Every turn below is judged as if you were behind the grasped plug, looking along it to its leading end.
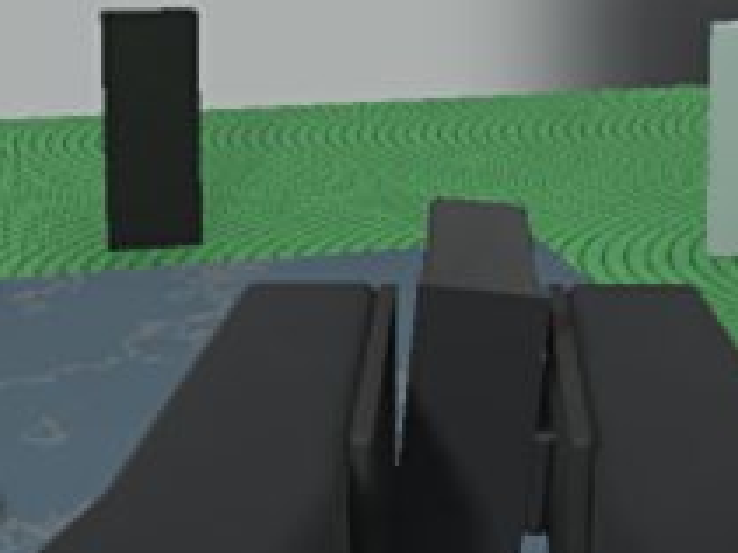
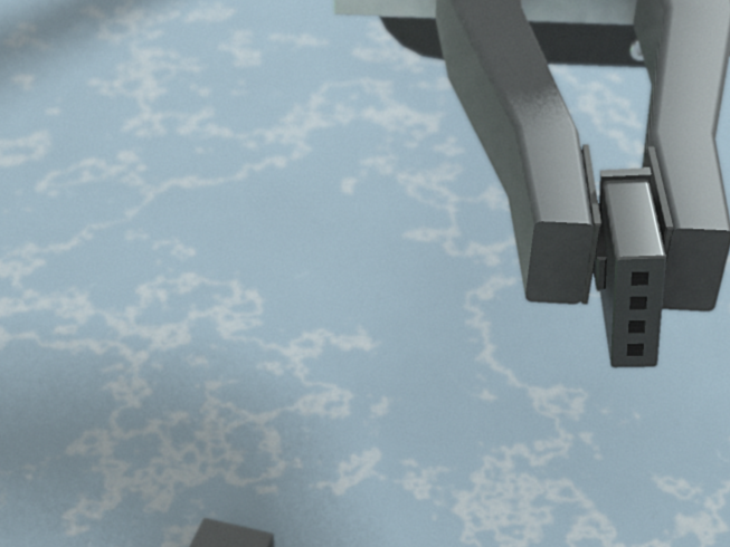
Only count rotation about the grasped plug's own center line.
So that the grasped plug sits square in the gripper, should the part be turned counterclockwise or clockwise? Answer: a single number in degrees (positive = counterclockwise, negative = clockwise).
6
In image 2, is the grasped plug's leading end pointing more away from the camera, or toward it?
Toward
